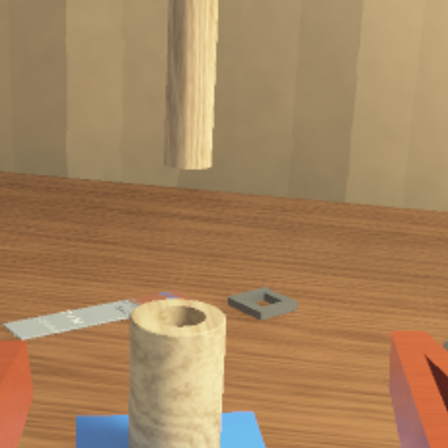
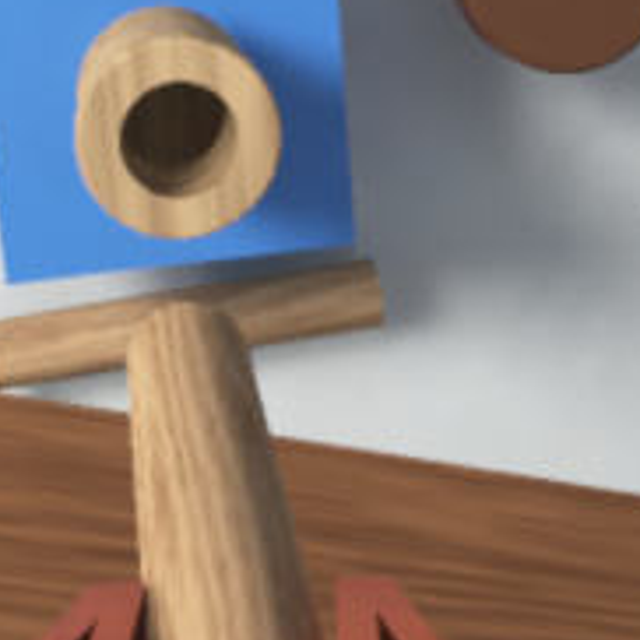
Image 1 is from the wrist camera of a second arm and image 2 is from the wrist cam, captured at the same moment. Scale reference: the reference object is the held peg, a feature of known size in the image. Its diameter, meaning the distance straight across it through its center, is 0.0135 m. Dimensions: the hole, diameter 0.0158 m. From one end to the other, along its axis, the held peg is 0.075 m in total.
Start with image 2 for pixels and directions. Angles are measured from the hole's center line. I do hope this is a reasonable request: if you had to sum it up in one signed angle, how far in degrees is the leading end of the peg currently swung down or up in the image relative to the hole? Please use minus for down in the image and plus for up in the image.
+3°
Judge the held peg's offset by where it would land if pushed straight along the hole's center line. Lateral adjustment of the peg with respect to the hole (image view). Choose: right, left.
Right
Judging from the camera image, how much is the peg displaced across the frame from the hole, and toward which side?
2 mm toward the left
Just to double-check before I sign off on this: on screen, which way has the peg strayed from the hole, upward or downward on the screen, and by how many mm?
Downward, 18 mm
